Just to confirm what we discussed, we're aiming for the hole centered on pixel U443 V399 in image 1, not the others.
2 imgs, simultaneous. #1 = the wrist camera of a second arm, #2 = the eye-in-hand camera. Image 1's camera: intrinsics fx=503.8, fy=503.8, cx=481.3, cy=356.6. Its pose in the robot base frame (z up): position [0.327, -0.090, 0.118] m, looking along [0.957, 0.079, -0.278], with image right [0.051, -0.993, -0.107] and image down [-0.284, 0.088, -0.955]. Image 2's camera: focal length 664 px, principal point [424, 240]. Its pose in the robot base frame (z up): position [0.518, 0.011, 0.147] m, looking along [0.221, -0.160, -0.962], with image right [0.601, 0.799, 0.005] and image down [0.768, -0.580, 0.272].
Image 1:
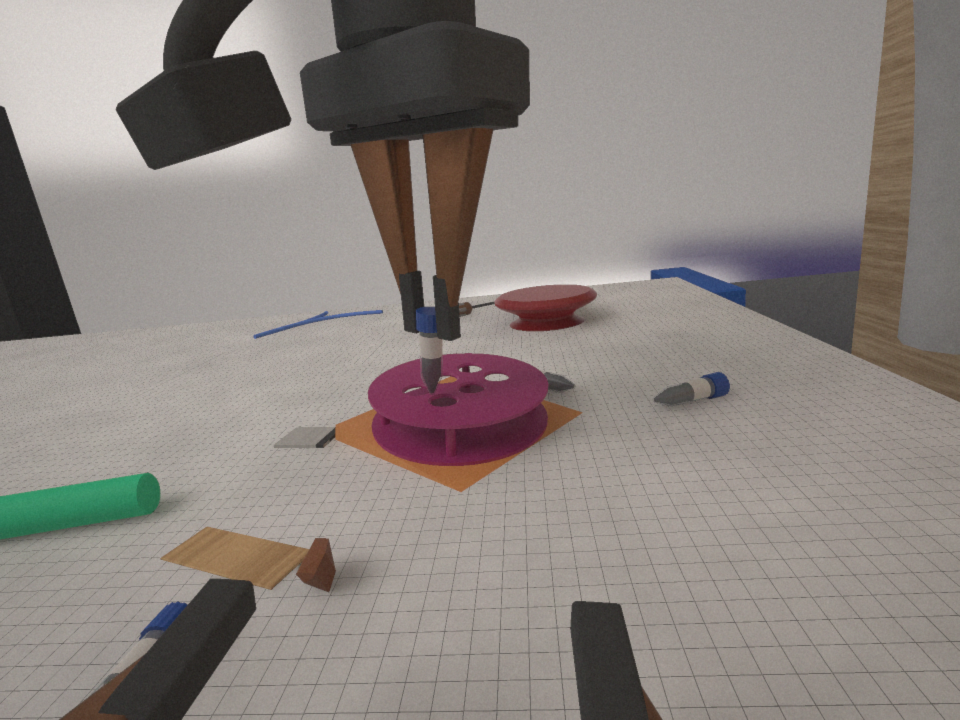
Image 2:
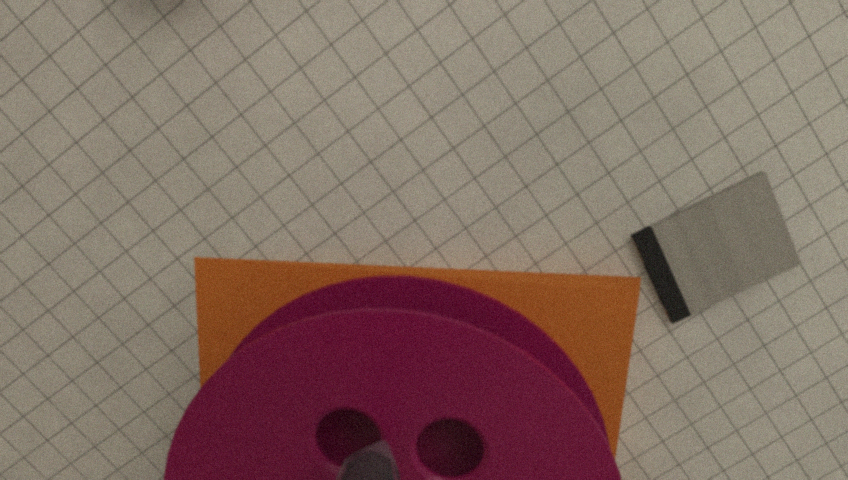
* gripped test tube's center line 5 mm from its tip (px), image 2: [377, 460]
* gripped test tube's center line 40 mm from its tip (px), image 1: [430, 321]
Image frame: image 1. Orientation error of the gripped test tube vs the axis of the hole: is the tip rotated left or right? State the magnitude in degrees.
left, 2.8°
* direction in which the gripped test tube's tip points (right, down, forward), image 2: [0.17, -0.26, 0.95]
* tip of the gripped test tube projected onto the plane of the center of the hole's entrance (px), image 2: [384, 441]
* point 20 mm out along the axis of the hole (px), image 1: [441, 364]
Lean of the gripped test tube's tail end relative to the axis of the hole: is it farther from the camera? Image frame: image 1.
no
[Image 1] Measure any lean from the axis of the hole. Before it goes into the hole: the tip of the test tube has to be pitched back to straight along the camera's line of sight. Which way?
Toward the lens
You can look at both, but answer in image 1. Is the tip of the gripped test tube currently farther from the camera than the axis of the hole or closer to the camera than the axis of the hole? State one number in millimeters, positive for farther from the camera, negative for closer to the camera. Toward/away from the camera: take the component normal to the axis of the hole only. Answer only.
5.2
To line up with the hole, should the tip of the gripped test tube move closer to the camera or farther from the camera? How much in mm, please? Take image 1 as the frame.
closer, 5.2 mm
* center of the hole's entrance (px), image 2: [347, 442]
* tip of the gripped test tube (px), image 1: [432, 393]
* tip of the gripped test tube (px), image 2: [382, 446]
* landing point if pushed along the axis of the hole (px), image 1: [432, 396]
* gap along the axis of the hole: 1.8 mm
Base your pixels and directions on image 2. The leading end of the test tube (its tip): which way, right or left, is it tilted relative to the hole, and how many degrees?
Right, 3.9°
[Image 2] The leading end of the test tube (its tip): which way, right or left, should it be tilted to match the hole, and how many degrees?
Left, 3.9°
